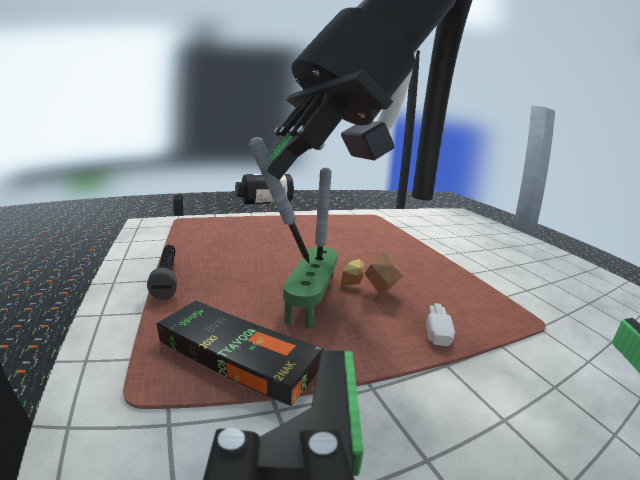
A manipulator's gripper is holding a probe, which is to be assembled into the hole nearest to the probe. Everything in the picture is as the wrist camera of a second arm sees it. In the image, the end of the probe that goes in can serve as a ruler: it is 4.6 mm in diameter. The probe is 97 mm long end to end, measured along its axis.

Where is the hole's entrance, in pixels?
(310, 274)

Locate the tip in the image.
(309, 263)

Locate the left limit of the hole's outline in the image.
(305, 273)

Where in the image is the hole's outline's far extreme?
(310, 271)

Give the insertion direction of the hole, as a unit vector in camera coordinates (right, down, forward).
[-0.07, 0.94, 0.33]

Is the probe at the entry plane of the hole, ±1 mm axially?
No

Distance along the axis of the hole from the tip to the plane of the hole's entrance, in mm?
6.9 mm

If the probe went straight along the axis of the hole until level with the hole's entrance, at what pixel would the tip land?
(308, 272)

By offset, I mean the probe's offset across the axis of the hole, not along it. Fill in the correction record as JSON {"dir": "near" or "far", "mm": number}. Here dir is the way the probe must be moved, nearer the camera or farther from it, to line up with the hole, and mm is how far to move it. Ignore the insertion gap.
{"dir": "near", "mm": 3.3}

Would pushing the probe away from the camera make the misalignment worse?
Yes

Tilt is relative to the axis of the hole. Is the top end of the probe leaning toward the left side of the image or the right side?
Left side

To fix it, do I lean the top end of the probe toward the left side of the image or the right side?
Right side

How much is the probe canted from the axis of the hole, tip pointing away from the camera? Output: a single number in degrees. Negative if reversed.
17

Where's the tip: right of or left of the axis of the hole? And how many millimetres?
1.5 mm left

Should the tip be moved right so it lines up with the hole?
Yes
